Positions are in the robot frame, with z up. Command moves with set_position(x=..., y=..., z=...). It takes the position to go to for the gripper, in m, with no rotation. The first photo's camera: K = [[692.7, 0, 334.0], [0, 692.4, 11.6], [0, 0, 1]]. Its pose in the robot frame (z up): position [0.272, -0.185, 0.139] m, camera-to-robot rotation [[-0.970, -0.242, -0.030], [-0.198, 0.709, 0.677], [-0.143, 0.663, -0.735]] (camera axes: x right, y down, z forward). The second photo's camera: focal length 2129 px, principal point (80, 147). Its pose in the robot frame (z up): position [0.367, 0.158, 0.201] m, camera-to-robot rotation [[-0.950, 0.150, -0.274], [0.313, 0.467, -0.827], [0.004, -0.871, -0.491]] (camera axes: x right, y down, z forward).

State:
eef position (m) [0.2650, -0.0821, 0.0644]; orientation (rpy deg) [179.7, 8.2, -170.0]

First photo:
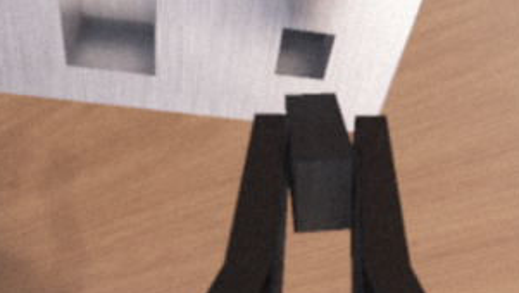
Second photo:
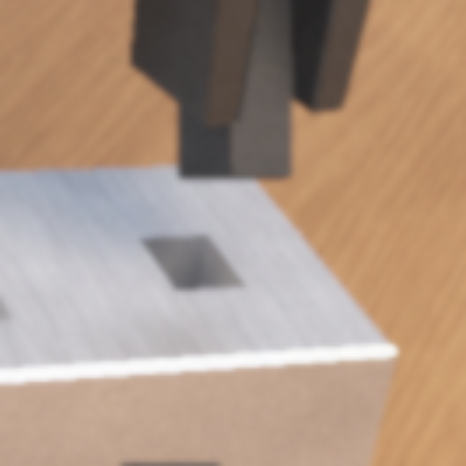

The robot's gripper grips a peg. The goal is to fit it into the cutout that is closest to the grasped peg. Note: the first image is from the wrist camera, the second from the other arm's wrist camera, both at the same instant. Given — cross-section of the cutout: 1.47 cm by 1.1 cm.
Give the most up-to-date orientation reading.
[179.7, 8.2, -170.0]
